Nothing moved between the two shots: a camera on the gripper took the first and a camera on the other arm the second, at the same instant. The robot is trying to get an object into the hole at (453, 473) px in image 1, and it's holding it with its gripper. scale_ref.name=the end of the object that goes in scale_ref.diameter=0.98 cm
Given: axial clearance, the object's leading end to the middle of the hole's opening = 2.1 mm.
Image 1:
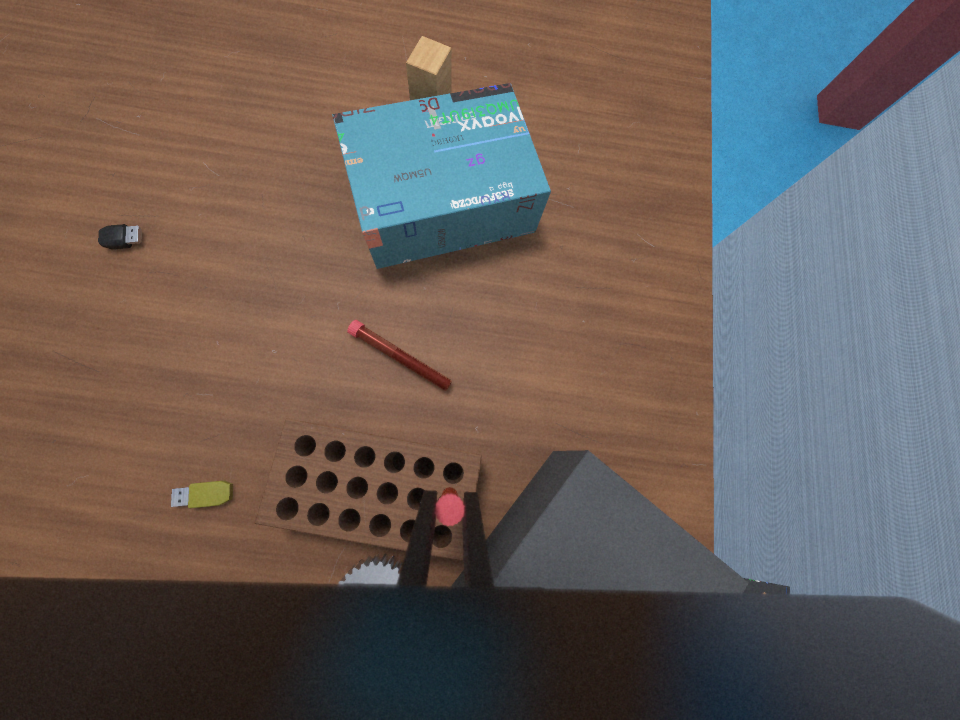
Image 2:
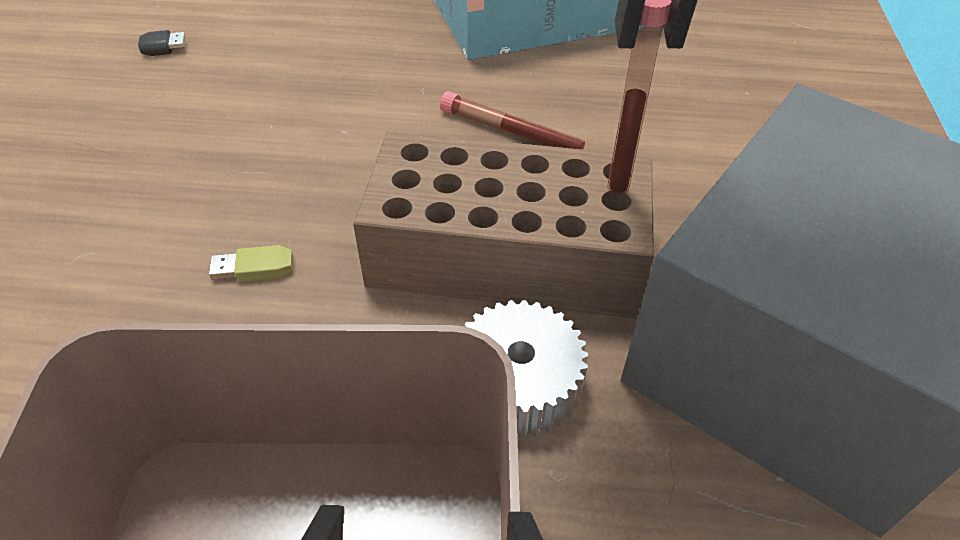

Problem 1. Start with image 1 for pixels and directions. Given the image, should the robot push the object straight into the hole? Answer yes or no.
No. Move the object 2.1 mm to the right and 13.2 mm toward the top of the picture. Then guide it straight in.
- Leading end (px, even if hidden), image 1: [449, 495]
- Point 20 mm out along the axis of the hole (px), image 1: [453, 474]
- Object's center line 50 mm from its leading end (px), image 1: [449, 502]
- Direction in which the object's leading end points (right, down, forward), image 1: [-0.07, 0.26, 0.96]
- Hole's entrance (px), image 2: [617, 172]
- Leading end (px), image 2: [618, 188]
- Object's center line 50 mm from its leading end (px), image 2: [636, 92]
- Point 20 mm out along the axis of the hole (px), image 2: [624, 137]
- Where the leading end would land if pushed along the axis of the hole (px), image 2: [617, 192]
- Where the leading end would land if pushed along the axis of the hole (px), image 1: [449, 494]
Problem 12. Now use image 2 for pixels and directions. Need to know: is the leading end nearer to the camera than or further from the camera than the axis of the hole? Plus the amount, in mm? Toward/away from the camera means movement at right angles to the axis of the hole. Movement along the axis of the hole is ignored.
Nearer, 13.3 mm
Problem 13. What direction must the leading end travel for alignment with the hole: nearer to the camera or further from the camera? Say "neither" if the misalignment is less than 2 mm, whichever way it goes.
Further
